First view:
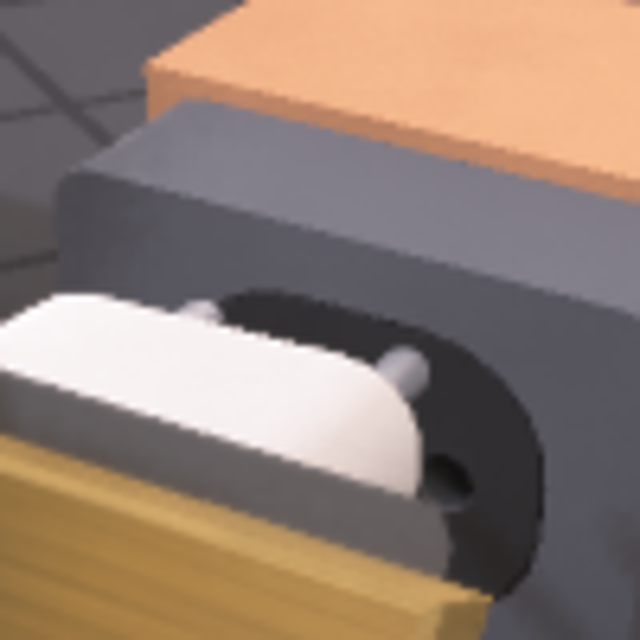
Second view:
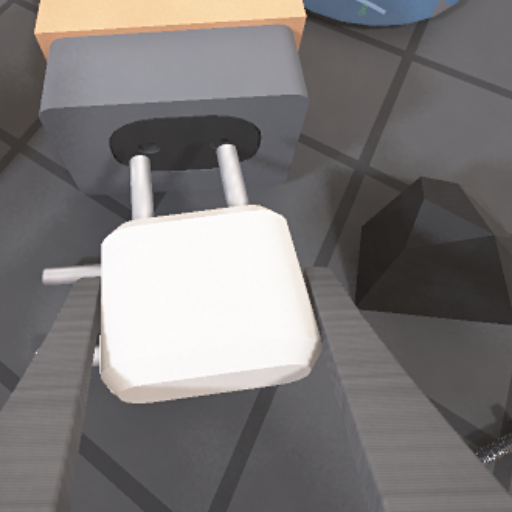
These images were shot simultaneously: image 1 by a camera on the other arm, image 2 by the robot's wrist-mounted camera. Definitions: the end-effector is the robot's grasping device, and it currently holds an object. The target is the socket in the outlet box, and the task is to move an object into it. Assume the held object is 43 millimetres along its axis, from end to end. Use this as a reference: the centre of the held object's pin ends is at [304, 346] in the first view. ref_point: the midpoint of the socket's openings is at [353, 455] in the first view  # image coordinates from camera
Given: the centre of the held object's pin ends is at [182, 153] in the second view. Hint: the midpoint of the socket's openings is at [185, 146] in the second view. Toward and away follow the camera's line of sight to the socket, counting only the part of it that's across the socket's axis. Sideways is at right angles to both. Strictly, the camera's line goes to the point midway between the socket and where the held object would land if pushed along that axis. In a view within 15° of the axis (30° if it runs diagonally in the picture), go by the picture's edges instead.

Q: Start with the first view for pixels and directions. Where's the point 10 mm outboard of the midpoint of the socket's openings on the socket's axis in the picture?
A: [303, 507]

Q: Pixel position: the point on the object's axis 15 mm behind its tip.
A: [232, 401]

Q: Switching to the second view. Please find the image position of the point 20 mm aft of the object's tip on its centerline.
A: [195, 241]

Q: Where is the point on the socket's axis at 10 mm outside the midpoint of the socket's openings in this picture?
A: [187, 183]

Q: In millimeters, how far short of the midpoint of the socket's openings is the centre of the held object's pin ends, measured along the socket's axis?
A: 10 mm

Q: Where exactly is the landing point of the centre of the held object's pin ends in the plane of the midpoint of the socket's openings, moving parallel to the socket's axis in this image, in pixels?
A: [181, 113]

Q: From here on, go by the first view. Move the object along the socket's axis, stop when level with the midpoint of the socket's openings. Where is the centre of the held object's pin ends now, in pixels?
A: [357, 297]

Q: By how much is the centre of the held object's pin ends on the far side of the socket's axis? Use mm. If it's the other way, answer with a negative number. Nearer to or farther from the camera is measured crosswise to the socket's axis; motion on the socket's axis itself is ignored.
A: -14

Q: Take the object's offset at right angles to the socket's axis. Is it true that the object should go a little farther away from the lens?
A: Yes

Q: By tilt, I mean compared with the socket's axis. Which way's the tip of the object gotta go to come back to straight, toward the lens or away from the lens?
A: Toward

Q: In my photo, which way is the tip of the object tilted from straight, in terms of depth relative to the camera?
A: Away from the camera

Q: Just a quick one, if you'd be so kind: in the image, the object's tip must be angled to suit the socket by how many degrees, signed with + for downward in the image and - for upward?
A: -2°

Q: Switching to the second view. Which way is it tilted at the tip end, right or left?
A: left
